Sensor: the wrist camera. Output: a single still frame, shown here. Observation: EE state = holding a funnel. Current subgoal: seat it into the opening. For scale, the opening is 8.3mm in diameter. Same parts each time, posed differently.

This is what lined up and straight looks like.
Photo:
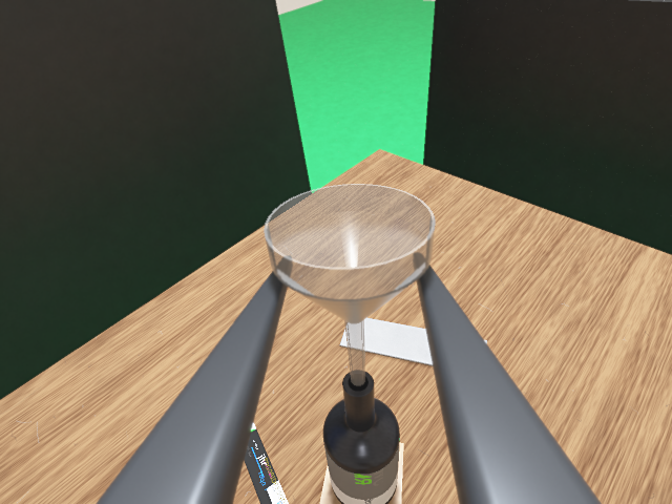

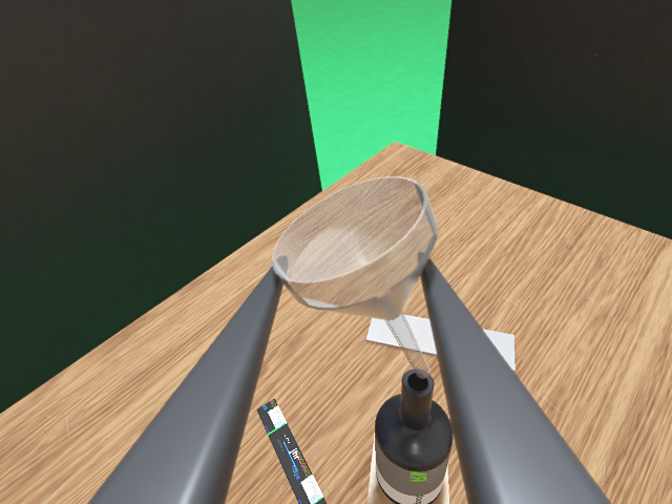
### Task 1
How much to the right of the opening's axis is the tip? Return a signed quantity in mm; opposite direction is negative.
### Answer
1.7

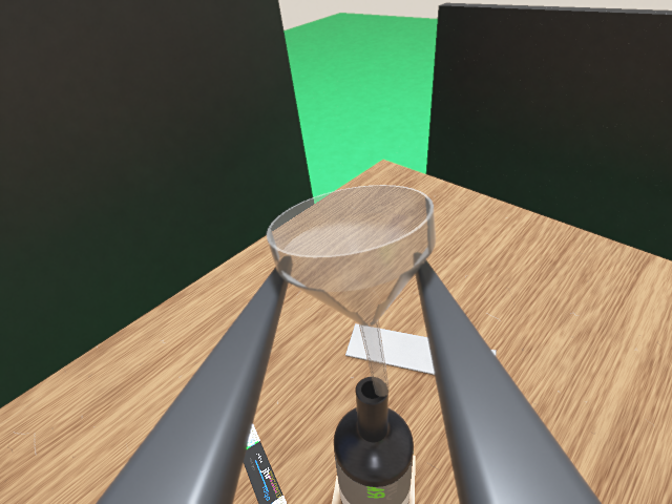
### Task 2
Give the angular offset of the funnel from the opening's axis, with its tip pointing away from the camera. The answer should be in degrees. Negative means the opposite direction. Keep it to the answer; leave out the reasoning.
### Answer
-4
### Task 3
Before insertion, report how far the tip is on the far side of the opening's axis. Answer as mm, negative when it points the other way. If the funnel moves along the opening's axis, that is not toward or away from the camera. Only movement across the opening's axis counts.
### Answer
-1.0
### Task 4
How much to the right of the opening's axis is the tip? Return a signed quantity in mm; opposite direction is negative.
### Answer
4.0

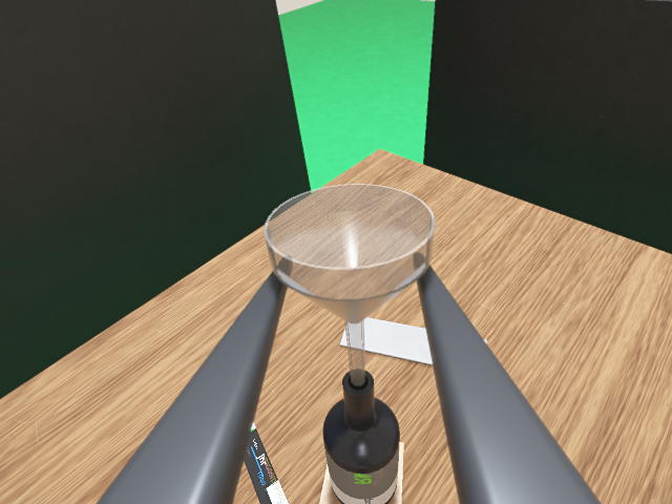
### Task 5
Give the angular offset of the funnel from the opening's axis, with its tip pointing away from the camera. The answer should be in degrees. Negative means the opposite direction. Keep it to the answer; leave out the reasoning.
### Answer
0
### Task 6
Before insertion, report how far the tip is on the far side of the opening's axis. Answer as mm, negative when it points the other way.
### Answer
0.2
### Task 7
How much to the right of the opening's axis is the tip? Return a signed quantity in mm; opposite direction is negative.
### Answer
0.0

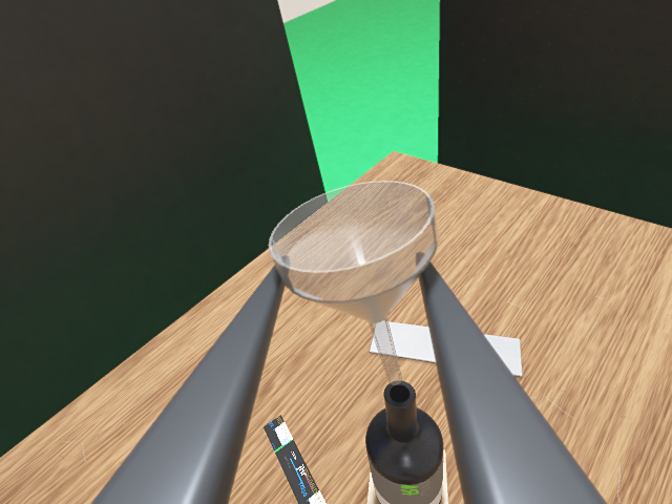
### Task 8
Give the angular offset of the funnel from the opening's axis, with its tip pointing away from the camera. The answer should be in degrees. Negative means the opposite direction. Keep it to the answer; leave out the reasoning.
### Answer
0
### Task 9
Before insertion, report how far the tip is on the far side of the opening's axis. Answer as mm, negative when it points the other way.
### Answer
1.1
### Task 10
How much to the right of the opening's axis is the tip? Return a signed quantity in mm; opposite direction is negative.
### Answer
-1.2

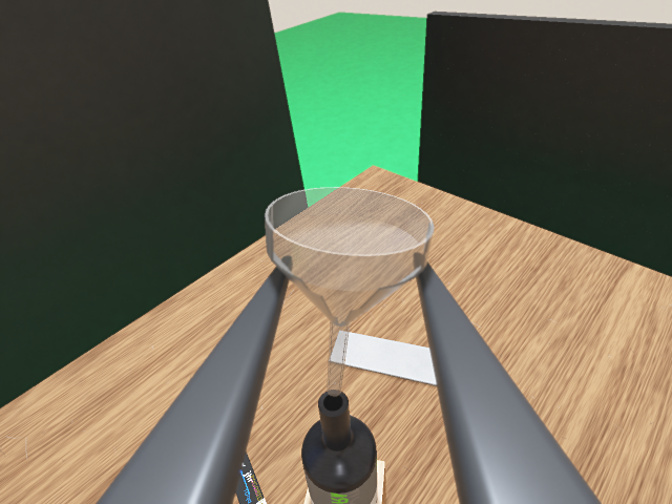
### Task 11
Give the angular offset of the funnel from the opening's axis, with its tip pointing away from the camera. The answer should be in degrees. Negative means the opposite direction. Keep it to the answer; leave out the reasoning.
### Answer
-3
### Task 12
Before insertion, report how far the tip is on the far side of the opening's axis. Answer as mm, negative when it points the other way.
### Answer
-3.3
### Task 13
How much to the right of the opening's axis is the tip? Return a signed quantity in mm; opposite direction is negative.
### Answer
0.9
